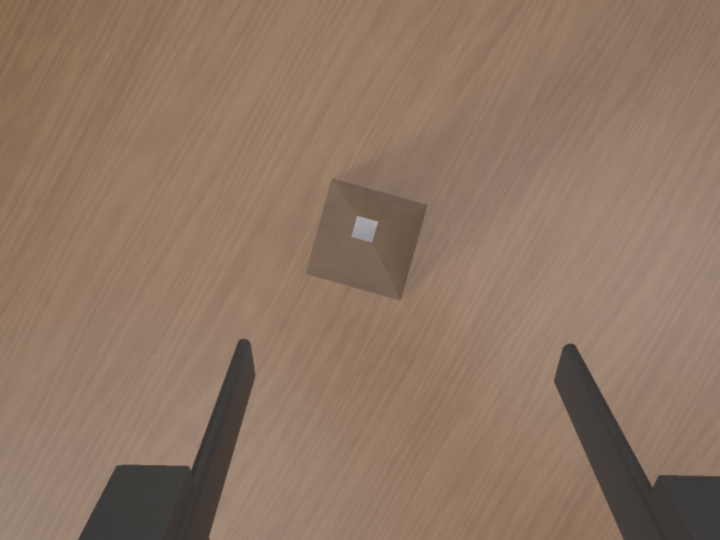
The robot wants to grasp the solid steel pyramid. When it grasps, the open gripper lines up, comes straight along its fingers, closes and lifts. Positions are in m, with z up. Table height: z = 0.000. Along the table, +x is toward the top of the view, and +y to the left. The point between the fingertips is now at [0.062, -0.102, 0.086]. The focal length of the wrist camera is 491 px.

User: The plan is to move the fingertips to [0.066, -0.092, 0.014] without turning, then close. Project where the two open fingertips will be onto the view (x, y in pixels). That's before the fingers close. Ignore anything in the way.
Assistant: [268, 313] and [466, 315]

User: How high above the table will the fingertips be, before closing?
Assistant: 0.014 m

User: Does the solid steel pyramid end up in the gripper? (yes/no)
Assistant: no
